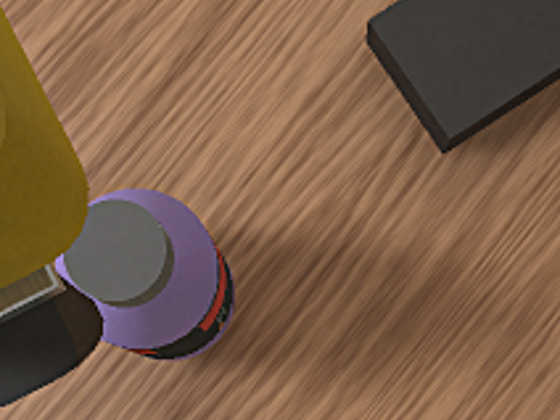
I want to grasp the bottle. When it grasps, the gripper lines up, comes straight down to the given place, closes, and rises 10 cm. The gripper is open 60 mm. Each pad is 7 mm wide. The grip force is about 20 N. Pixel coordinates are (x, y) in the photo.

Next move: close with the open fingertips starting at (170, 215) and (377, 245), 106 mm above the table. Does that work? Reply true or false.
false
